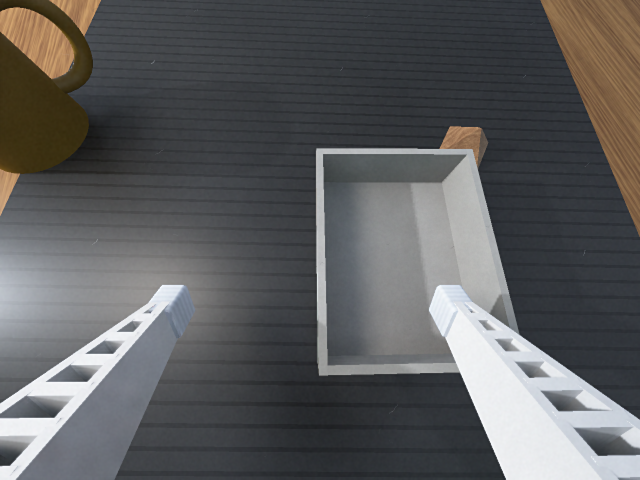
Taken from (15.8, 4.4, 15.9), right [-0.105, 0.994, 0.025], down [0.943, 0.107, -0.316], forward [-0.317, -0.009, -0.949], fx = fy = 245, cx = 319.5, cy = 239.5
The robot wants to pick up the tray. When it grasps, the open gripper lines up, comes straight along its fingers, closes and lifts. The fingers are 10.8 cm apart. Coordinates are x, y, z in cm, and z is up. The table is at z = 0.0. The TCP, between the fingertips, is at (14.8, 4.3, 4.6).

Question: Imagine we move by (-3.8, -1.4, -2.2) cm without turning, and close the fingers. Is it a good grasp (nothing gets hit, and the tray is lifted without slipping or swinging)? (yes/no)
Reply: yes

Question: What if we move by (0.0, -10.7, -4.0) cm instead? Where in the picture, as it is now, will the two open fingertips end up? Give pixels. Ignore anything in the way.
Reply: (48, 284) and (228, 285)

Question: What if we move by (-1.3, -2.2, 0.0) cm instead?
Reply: (151, 265) and (383, 265)
